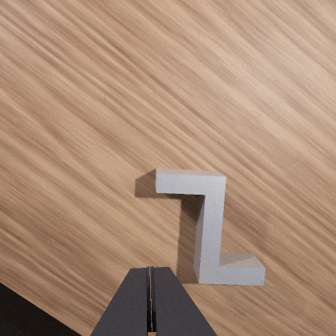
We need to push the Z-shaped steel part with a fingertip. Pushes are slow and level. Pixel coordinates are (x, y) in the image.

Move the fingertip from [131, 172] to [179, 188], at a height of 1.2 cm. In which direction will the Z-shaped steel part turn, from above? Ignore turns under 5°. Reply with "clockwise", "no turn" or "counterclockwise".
clockwise
